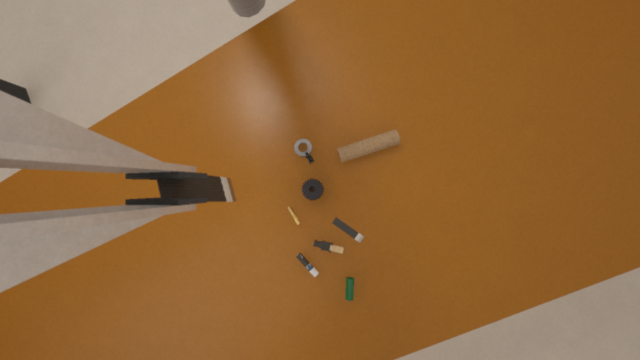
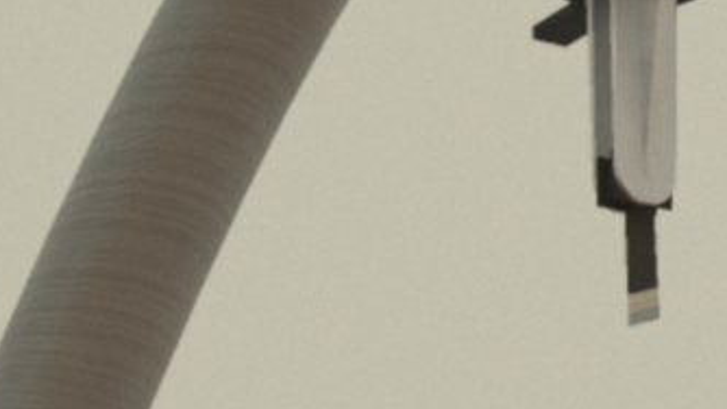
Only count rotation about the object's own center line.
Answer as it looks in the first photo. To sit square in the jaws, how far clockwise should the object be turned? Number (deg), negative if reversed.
18
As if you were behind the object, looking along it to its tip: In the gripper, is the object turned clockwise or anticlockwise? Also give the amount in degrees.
18° anticlockwise
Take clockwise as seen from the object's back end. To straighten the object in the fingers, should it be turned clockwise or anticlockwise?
clockwise
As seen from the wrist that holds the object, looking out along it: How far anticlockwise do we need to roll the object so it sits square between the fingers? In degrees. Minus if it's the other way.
-18
